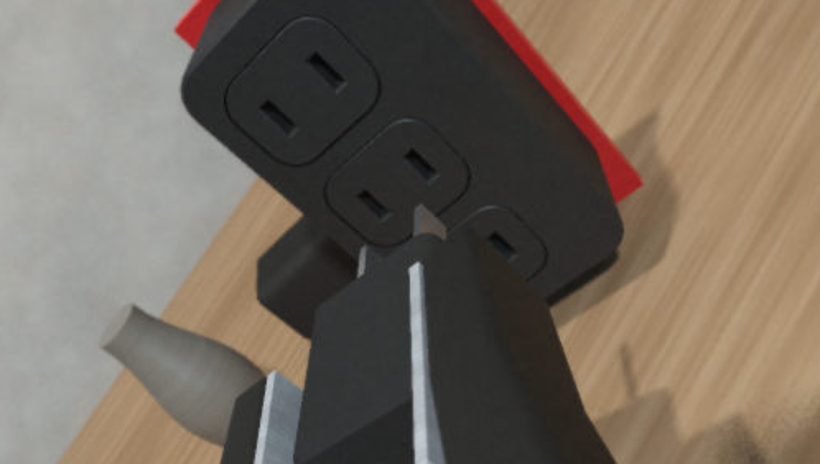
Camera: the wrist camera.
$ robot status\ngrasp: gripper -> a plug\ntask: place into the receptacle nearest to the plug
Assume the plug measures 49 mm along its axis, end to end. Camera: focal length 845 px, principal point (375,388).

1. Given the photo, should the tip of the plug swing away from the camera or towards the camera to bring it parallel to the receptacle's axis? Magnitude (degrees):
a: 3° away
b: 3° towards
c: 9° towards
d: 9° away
a
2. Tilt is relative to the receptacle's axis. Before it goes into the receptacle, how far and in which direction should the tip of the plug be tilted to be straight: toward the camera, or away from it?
3° away from the camera
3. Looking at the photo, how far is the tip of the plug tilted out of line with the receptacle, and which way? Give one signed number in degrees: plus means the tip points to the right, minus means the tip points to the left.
2°
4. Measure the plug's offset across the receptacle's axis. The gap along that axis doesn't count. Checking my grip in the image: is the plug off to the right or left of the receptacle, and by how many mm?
Right, 1.0 mm
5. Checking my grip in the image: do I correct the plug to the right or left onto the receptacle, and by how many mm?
Left, 1.0 mm
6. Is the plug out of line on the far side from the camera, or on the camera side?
On the camera side, 4.0 mm.
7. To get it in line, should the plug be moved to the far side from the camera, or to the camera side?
To the far side from the camera, 4.0 mm.
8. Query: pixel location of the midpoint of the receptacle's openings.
(396,186)
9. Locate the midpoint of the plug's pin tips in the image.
(402,236)
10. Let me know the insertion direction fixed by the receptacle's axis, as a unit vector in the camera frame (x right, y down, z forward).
[0.02, -0.69, 0.73]
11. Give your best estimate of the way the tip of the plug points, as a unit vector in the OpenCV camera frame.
[0.05, -0.72, 0.69]
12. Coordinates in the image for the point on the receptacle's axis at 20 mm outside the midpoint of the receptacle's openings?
(396,243)
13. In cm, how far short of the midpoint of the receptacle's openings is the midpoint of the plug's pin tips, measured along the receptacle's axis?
2.39 cm
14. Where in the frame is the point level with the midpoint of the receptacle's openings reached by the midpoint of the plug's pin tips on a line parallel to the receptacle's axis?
(401,168)
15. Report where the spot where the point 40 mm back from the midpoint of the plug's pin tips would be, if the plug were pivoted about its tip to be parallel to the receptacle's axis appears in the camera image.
(404,396)
